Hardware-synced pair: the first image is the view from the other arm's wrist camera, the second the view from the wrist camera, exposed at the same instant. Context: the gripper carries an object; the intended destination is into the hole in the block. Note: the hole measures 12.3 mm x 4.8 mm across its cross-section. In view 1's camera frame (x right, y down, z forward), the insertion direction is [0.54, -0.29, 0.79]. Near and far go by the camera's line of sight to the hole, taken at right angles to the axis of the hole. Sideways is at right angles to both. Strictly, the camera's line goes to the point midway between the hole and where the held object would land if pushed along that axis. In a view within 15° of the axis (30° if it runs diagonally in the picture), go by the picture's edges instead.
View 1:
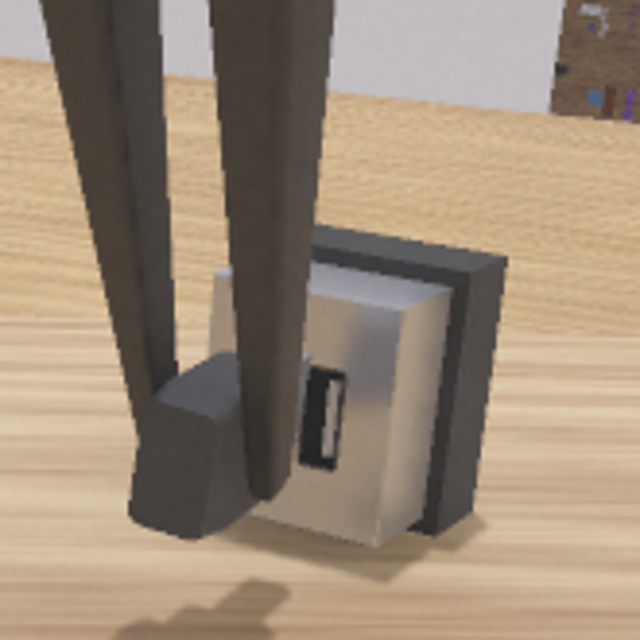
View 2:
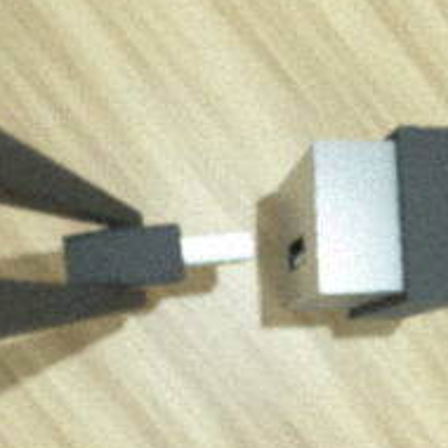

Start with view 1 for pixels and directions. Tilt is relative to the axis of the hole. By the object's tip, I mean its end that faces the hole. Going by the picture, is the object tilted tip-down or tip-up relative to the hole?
tip-up
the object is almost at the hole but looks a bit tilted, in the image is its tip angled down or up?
its tip is angled up.
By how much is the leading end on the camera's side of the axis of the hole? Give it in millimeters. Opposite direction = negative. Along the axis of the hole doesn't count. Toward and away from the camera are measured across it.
+2.9
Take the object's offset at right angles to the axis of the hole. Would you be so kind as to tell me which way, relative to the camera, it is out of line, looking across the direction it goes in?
Toward the camera
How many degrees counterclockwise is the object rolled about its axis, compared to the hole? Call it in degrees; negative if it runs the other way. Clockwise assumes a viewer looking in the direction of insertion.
-5
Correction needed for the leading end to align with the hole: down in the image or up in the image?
Down
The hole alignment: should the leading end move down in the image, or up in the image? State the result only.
Down
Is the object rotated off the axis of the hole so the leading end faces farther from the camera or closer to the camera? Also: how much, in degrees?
3° farther
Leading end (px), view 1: [286, 396]
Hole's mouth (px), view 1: [321, 418]
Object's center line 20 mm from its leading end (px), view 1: [217, 442]
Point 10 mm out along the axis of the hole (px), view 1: [284, 437]
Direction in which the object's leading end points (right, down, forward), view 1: [0.47, -0.32, 0.82]
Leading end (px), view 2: [246, 248]
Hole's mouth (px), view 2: [296, 253]
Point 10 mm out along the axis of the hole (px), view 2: [243, 254]
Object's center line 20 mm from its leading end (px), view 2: [134, 258]
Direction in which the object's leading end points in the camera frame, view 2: [0.98, -0.11, 0.17]
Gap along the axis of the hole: 10.3 mm
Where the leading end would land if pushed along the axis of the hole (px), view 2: [302, 247]
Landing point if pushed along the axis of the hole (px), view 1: [324, 378]
